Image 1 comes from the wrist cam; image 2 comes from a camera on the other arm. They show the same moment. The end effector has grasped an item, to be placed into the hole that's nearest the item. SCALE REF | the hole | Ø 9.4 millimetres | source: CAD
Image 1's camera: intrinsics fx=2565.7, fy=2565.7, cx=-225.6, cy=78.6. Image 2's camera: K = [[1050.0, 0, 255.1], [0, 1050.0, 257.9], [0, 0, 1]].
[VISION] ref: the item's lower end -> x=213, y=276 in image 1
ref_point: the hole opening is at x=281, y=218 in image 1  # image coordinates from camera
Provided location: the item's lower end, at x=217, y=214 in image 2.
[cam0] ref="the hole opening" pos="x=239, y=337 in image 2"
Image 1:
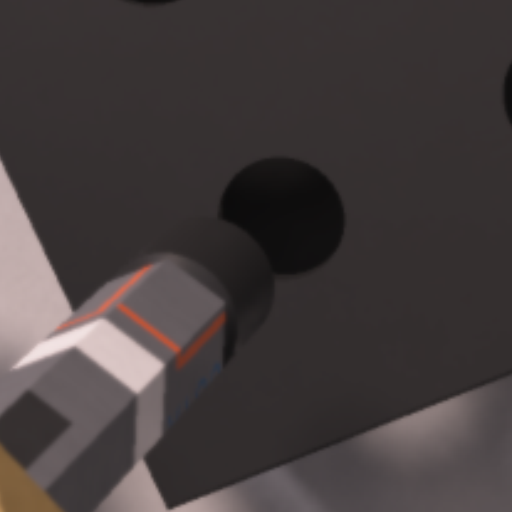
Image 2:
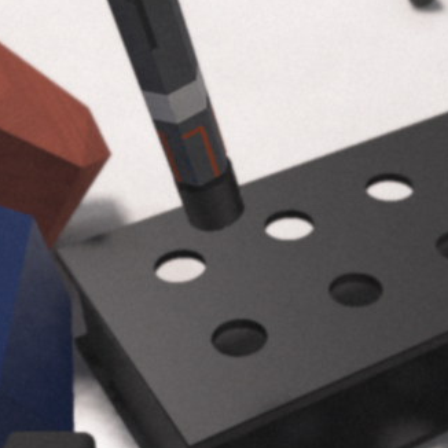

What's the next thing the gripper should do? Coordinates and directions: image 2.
Tilt the item's back end 10.0° right and 7.0° to the far side, pivoting on its leading end. Shift the item 2 mm right and 1 mm to the near side. Then slide it straight in.
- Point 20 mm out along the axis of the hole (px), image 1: x=247, y=271
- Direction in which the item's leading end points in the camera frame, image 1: [0.46, -0.24, 0.86]
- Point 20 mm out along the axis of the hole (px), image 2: x=230, y=240
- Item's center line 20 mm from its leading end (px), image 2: x=182, y=112
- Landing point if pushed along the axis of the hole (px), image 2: x=229, y=336
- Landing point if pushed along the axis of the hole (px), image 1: x=259, y=211

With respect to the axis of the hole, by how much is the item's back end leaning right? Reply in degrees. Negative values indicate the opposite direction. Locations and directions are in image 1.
-9.7

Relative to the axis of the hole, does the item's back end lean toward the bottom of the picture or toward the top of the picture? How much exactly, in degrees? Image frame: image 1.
7.3° down

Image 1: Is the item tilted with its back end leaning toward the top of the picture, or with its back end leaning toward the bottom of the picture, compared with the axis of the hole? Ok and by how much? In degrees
7.3° down
